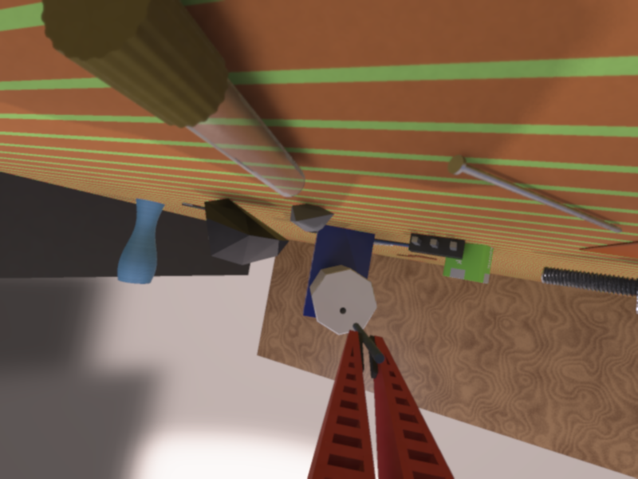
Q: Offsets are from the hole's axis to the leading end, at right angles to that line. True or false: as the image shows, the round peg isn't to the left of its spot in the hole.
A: True
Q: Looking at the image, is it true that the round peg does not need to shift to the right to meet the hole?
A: Yes
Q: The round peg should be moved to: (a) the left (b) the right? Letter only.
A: a
